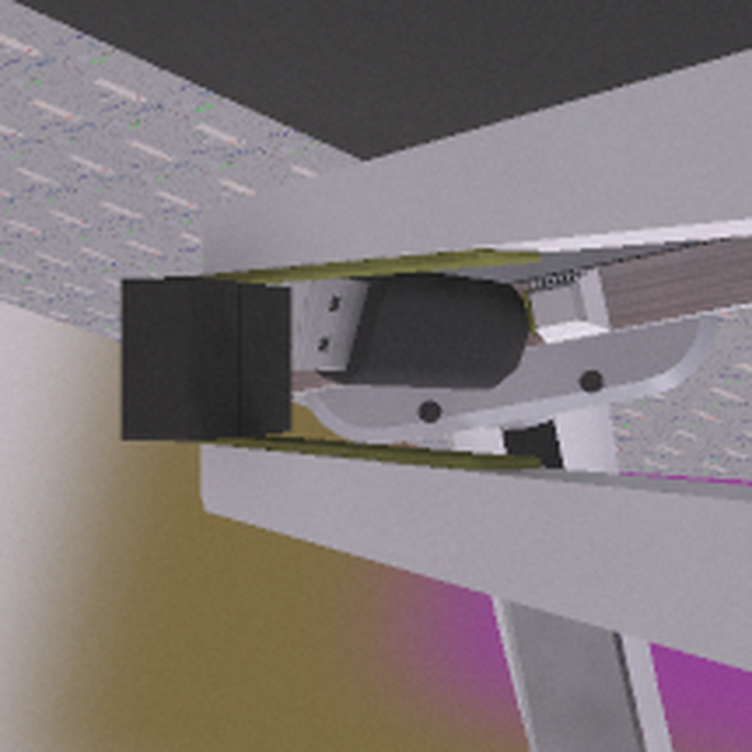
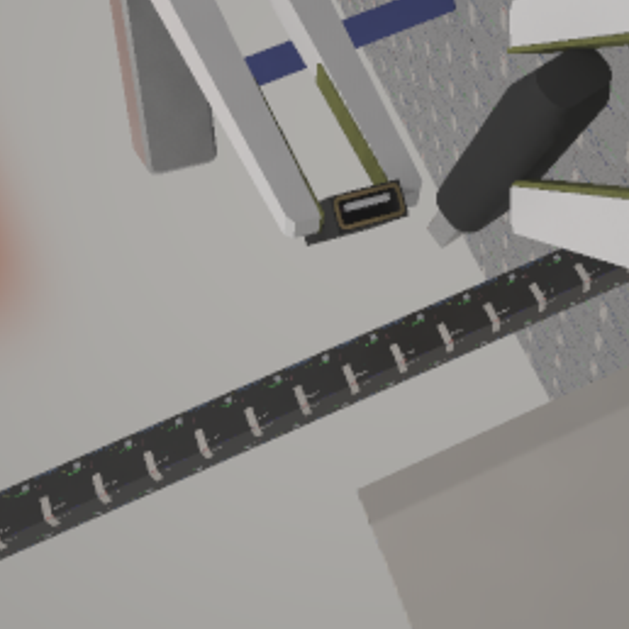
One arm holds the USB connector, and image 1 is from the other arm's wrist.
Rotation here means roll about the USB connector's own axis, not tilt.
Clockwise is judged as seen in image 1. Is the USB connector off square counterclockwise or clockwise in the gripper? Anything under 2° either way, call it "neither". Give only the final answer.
Clockwise

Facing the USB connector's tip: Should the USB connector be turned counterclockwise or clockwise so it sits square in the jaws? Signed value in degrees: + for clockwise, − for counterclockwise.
-31
